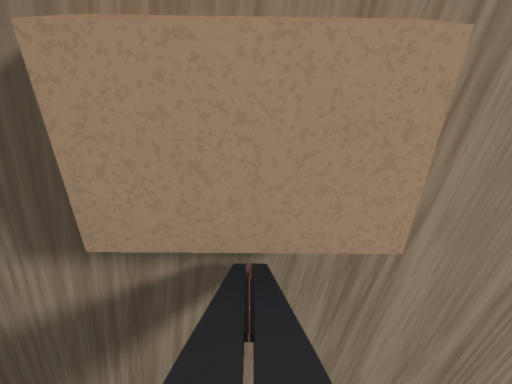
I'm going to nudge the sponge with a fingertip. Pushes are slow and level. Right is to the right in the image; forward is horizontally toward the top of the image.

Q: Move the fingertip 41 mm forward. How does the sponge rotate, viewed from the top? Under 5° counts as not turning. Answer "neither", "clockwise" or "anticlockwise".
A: neither

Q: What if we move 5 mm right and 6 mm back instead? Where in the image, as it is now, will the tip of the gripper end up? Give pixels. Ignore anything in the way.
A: [262, 279]
